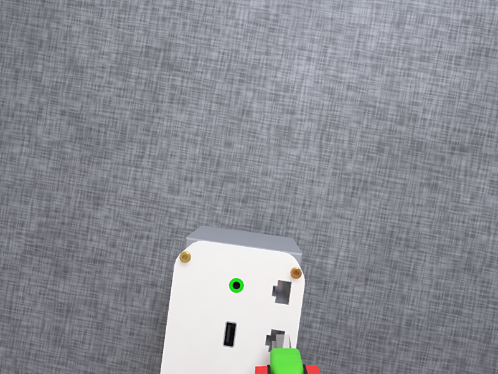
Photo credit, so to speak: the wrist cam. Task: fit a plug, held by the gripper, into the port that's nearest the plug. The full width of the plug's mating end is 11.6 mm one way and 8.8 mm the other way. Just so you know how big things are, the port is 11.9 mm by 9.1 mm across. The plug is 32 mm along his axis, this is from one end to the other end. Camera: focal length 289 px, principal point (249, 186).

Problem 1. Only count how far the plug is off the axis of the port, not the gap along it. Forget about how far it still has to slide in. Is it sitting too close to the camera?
Yes
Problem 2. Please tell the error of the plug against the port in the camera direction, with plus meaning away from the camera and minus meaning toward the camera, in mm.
-2.2 mm
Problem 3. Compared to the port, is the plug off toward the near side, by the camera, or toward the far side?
Toward the near side, 2.2 mm.
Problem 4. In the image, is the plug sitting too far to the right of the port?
Yes
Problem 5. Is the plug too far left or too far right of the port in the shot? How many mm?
Right, 2.9 mm
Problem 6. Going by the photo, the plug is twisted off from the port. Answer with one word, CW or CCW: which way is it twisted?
CCW
